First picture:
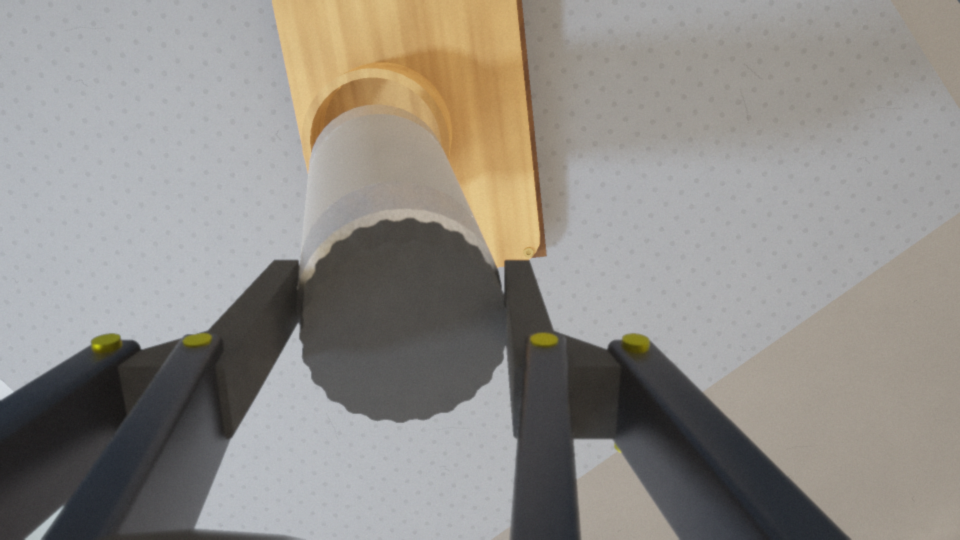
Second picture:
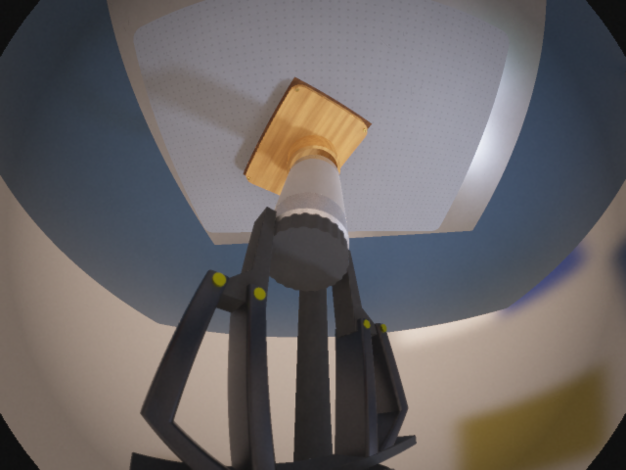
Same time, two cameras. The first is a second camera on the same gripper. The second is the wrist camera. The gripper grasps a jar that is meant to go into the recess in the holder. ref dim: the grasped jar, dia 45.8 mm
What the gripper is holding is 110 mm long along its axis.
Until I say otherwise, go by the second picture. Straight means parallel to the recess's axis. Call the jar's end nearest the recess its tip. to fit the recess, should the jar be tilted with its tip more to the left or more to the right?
left
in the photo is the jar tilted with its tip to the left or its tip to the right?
right
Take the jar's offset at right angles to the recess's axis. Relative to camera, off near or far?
Near
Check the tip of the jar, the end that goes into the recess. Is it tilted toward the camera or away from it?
Away from it
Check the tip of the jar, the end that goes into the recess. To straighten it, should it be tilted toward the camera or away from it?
Toward the camera
